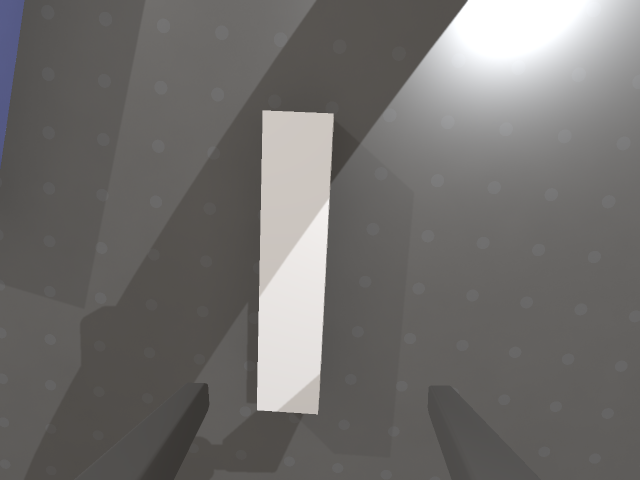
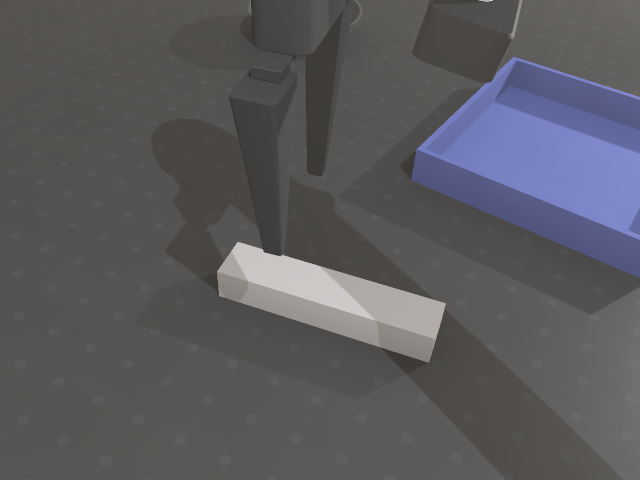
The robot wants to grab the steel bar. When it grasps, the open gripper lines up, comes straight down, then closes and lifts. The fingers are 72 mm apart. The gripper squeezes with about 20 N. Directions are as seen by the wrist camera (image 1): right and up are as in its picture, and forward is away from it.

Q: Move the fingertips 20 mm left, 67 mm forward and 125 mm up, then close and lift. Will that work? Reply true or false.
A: false
